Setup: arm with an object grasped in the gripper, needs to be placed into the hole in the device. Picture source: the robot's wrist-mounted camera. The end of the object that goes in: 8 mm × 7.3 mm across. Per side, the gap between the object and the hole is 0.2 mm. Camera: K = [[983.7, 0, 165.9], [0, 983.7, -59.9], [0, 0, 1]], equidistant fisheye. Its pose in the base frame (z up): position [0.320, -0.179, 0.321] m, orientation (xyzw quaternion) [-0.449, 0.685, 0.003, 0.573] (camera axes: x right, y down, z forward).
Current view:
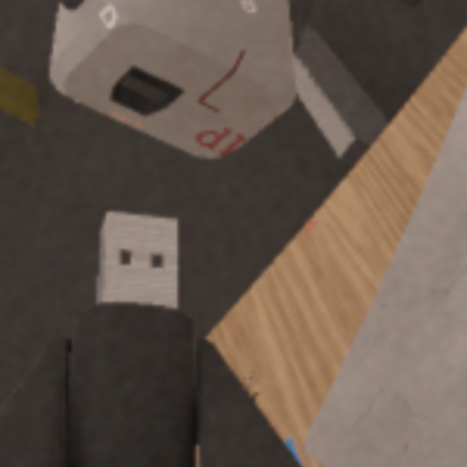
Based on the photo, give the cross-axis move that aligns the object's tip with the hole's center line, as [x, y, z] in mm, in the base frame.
[0.1, 1.8, -1.2]

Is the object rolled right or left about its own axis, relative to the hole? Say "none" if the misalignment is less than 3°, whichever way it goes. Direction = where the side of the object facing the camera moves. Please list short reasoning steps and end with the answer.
Across its leading end, its midline runs from (102, 224) to (170, 232)
Matched to the hole, that would run from (107, 218) to (165, 238)
So it's rolled about 23° left
Final answer: left

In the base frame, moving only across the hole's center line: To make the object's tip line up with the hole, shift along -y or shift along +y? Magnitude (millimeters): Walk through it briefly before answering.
Move right ≈ 0.0 mm, along [0.04, -0.57, -0.82]
Move to the far side ≈ 2.2 mm, along [0.03, 0.82, -0.57]
y: 0.0 × -0.57 + 2.2 × 0.82 = 1.8 mm
Final answer: +y, 1.8 mm

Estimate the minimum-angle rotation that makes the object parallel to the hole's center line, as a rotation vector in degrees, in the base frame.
[0, 3, 3]

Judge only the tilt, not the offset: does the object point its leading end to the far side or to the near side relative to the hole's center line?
near side

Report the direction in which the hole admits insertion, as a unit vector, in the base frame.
[1.00, 0.00, 0.05]

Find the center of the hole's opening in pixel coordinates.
(143, 93)

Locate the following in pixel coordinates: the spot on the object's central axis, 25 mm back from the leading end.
(129, 435)

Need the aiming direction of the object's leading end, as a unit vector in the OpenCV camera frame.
[0.01, -0.70, 0.71]

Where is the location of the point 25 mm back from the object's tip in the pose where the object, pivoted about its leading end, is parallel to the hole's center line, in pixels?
(126, 428)

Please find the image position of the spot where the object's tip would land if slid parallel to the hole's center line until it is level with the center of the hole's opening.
(144, 82)
